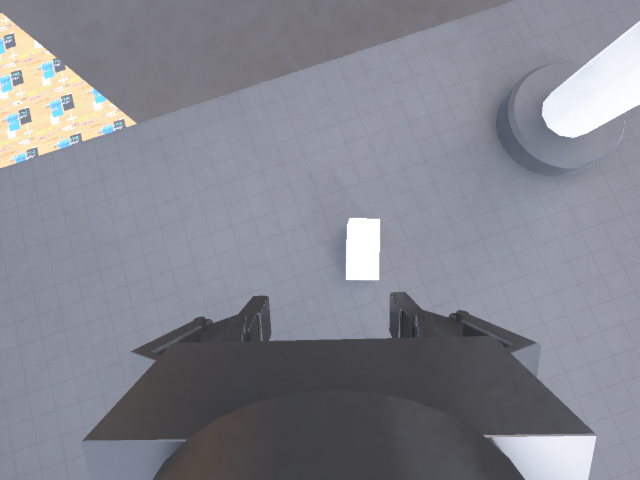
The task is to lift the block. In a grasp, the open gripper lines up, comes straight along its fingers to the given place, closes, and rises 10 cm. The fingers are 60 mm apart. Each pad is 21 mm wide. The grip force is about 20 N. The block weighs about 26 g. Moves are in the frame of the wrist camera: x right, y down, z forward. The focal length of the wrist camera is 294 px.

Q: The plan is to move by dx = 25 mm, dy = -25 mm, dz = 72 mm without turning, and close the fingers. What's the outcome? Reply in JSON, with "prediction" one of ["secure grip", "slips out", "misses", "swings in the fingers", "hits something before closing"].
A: {"prediction": "secure grip"}

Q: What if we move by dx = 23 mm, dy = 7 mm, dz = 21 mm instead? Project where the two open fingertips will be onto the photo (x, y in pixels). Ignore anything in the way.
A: (316, 316) and (420, 314)

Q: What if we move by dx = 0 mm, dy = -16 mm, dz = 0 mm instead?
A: (270, 283) and (389, 280)

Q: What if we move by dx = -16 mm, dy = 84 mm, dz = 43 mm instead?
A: (256, 426) and (349, 425)

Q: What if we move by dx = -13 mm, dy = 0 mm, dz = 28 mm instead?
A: (255, 302) and (355, 300)

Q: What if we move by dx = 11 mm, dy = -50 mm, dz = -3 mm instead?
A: (290, 214) and (412, 210)

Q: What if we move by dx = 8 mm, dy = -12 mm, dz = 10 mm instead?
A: (288, 288) and (400, 285)

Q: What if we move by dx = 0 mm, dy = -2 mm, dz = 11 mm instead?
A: (274, 305) and (385, 302)
